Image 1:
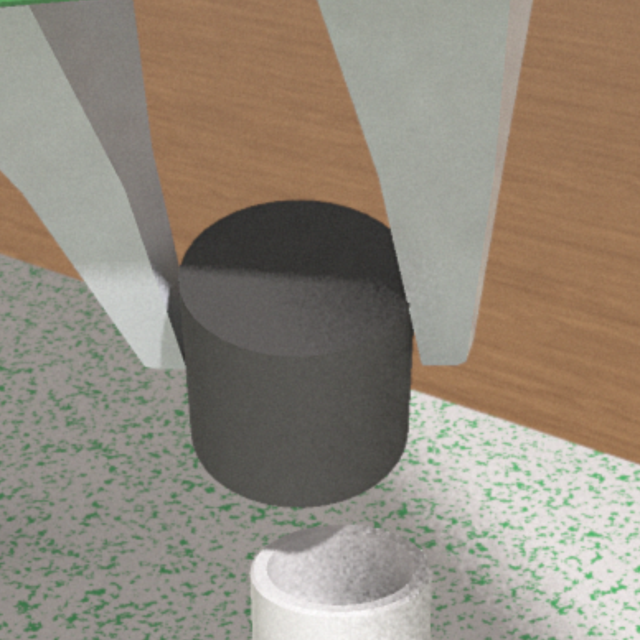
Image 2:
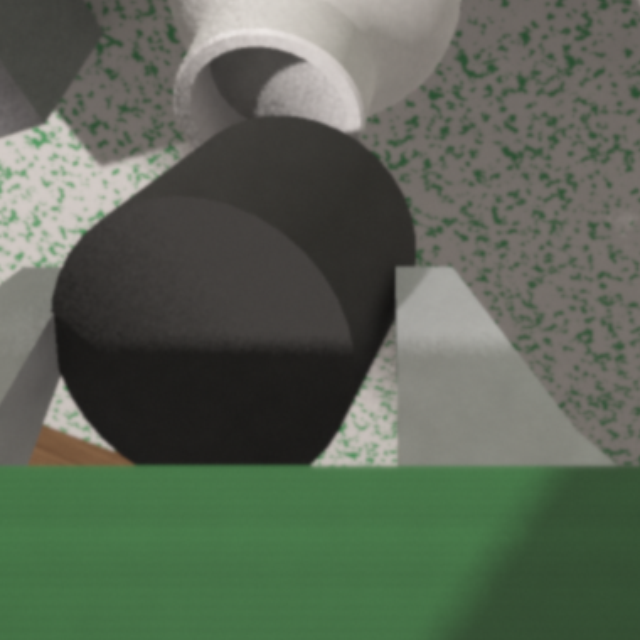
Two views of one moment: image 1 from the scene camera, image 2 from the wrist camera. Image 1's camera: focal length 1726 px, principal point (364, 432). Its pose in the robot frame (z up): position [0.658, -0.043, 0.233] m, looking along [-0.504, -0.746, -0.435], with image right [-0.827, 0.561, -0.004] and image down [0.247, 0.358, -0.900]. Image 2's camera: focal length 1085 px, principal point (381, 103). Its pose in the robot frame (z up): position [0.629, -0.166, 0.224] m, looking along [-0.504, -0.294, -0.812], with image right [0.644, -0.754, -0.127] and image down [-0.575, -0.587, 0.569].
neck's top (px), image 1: (340, 566)
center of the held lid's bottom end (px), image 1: (299, 427)
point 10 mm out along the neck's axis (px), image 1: (340, 492)
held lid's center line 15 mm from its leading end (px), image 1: (298, 335)
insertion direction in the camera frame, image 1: [0.00, 0.90, 0.44]
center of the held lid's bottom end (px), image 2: (291, 238)
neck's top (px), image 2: (267, 114)
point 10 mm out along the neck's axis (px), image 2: (246, 170)
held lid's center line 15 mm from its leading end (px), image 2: (237, 301)
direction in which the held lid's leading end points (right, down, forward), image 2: [0.23, -0.25, 0.94]
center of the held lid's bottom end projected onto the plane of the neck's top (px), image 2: (319, 140)
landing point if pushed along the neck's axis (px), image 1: (302, 547)
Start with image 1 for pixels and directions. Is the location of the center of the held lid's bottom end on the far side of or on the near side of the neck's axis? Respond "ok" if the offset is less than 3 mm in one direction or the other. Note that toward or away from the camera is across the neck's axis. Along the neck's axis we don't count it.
far side
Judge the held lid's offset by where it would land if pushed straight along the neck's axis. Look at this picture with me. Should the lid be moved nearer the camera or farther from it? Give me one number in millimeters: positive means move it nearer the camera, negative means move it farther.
+4.7 mm
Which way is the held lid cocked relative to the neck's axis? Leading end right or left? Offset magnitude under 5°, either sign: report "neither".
neither
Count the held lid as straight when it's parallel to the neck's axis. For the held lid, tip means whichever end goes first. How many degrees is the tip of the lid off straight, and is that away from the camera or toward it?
21°, away from the camera
